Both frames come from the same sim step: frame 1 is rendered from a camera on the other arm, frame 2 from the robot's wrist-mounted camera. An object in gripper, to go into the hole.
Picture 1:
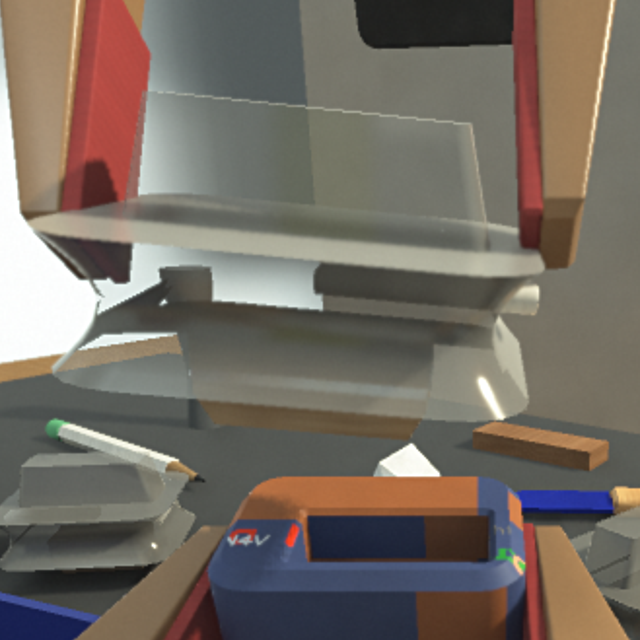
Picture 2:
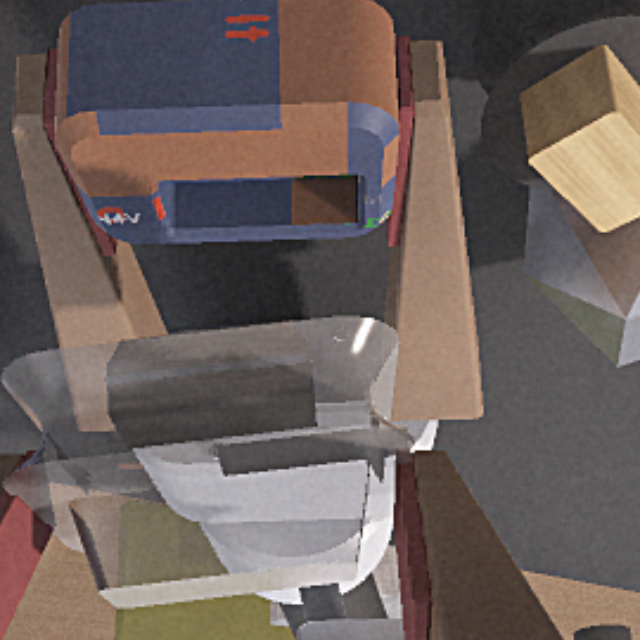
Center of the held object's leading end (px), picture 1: [319, 417]
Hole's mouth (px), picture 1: [392, 533]
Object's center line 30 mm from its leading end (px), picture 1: [317, 196]
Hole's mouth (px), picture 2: [261, 207]
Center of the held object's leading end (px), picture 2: [211, 348]
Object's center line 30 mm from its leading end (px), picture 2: [226, 522]
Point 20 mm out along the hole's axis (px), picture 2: [262, 319]
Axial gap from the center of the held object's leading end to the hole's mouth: 22.8 mm
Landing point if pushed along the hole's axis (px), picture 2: [211, 223]
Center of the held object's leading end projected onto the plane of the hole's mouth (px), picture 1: [335, 548]

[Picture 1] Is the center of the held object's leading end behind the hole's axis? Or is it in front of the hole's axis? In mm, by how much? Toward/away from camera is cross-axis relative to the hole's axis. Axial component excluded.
In front, 2.9 mm

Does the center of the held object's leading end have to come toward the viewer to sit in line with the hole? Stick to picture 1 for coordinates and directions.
No

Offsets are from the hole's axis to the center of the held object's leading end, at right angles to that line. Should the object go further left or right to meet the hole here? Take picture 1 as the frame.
right

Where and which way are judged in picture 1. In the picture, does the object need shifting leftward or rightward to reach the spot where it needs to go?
It needs shifting rightward.

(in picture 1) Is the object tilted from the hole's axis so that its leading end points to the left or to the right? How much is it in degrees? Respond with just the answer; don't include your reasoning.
Left, 6°

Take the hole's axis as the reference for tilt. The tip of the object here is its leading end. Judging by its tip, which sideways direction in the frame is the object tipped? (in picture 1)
Left

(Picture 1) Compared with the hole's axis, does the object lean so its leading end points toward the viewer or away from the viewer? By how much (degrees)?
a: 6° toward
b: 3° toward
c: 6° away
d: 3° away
b

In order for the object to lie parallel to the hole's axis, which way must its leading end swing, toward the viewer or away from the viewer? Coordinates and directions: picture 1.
Away
